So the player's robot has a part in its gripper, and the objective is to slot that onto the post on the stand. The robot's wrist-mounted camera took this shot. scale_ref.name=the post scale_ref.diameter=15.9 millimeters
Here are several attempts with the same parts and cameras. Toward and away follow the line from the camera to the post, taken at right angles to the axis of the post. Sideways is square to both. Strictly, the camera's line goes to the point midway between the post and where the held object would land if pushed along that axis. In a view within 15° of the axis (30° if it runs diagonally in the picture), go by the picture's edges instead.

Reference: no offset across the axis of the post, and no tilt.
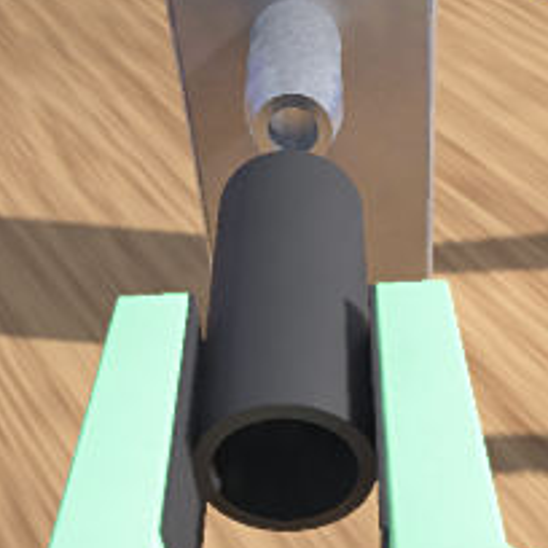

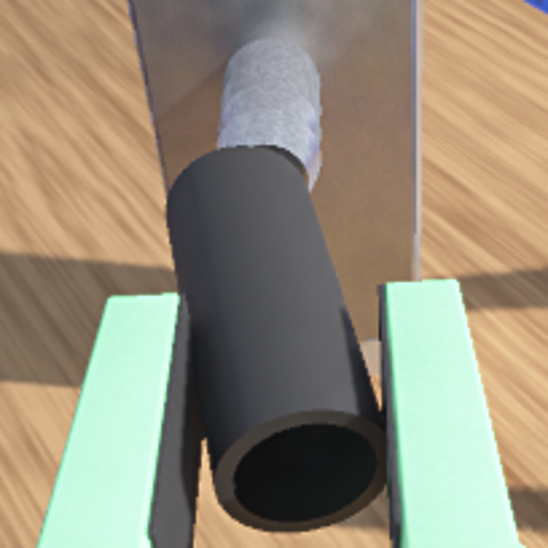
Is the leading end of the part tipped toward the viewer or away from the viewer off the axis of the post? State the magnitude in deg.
toward, 1°

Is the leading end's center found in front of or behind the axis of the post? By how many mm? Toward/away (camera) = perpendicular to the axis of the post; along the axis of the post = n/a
in front, 1 mm
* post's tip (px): (267, 183)

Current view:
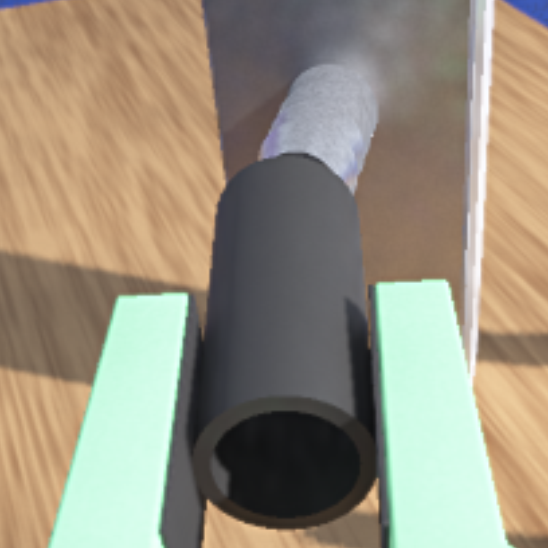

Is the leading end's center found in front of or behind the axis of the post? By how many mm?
in front, 2 mm
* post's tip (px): (299, 190)

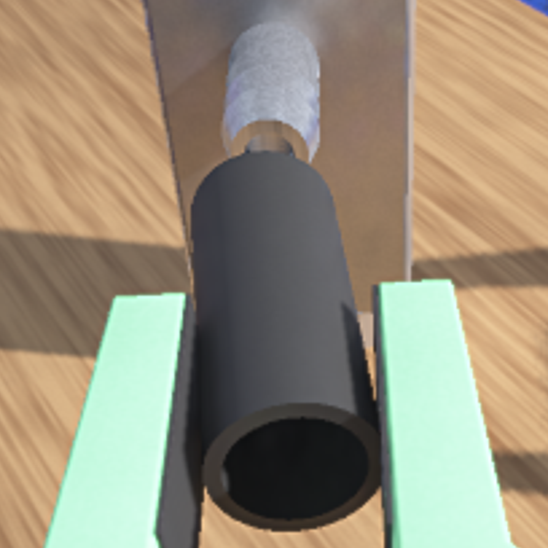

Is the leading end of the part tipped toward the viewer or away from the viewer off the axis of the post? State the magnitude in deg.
away, 1°

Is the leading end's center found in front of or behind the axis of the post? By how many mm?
in front, 3 mm
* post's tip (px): (269, 156)

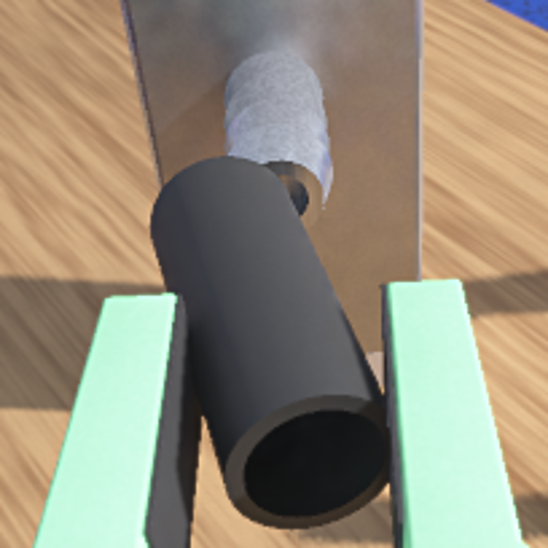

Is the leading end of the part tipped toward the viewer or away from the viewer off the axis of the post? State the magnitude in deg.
away, 1°

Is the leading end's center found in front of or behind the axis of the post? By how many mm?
behind, 1 mm
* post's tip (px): (281, 200)

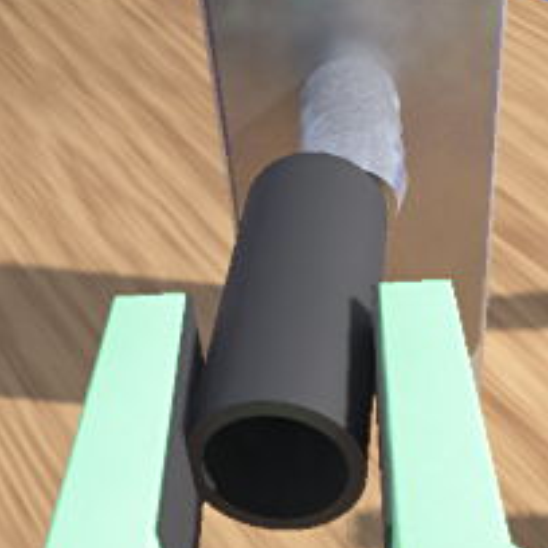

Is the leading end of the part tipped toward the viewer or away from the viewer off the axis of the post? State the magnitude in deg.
away, 1°

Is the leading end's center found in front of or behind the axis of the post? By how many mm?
0 mm
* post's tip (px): (353, 209)
